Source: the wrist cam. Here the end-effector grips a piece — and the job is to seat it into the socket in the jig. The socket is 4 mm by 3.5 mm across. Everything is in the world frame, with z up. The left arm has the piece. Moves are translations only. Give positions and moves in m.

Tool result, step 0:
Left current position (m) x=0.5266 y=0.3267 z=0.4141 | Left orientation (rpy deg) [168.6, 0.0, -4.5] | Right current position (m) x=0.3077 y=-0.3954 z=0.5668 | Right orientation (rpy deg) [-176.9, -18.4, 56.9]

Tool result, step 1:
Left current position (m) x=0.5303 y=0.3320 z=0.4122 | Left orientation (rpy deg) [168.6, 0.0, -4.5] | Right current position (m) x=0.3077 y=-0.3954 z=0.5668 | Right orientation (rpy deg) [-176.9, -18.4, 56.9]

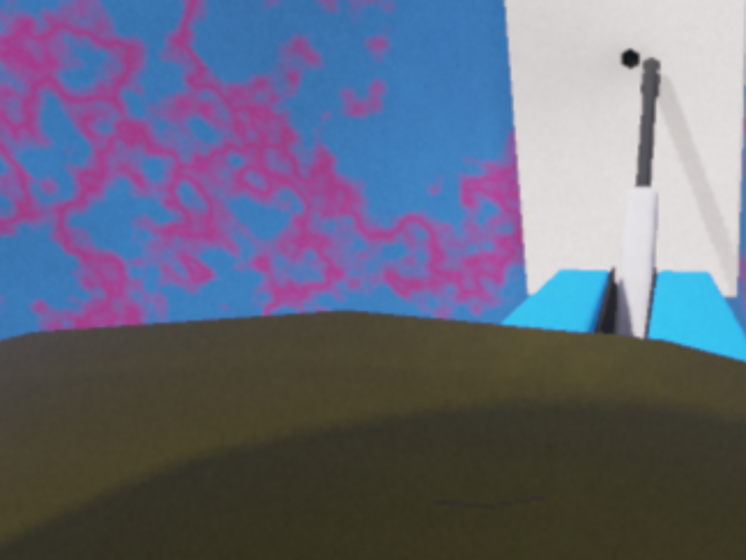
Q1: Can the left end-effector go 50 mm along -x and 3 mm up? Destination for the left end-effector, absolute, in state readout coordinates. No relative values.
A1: x=0.4803 y=0.3320 z=0.4152

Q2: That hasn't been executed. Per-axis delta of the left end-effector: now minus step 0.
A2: x=0.0037 y=0.0053 z=-0.0019
